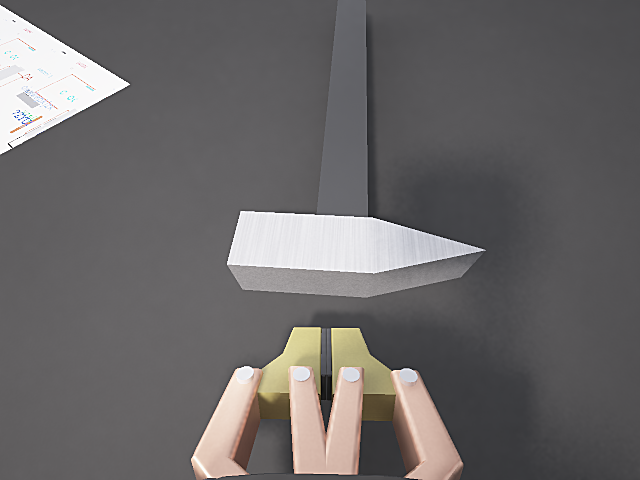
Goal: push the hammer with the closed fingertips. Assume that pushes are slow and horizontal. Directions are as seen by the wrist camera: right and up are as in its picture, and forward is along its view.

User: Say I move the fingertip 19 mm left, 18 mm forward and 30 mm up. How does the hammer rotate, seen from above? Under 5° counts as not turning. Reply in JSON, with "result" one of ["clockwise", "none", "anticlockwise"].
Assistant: {"result": "clockwise"}
